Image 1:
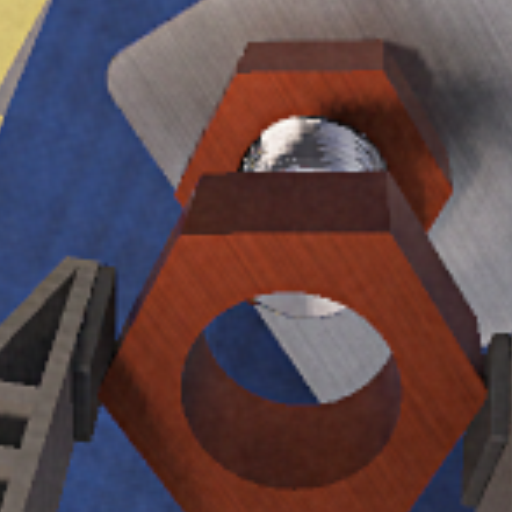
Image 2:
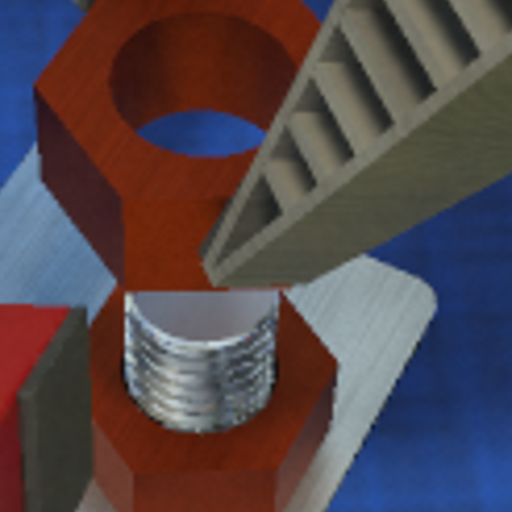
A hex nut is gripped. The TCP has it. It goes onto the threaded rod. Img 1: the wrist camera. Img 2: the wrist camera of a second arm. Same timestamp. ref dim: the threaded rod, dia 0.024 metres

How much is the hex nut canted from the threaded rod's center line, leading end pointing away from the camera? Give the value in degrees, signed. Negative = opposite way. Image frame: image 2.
0
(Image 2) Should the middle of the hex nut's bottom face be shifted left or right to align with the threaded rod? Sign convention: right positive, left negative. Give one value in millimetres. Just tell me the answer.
0
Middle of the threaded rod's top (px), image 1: (306, 247)
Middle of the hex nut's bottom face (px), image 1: (300, 318)
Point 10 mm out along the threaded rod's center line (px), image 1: (302, 275)
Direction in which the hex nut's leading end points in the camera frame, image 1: [0.05, -0.46, 0.89]
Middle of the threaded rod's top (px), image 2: (202, 282)
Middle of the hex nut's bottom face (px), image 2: (202, 179)
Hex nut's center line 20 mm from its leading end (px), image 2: (204, 84)
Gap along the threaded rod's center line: 24 mm
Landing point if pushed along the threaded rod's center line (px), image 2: (199, 281)
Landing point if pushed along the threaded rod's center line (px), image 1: (308, 245)
